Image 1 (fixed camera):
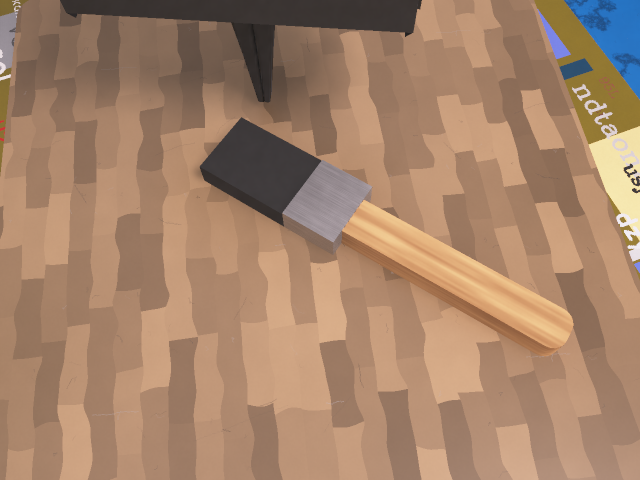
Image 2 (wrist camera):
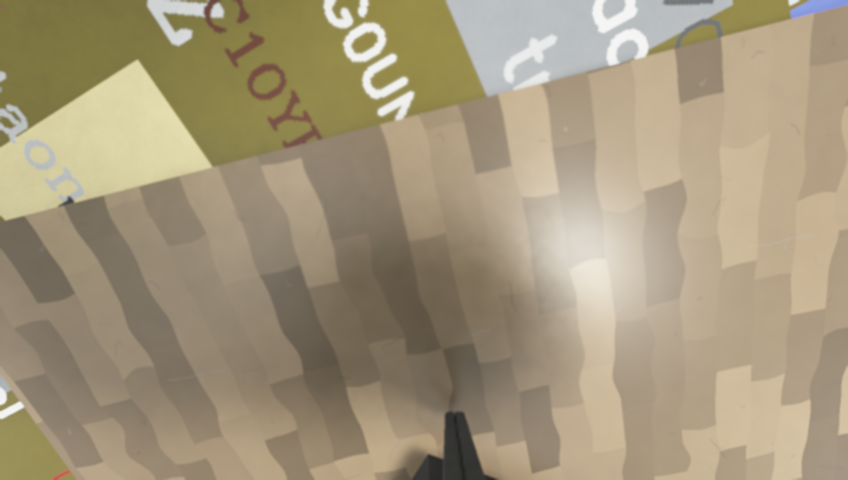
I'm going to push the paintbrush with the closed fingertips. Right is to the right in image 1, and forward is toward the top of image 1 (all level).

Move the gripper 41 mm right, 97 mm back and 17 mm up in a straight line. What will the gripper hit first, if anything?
The paintbrush
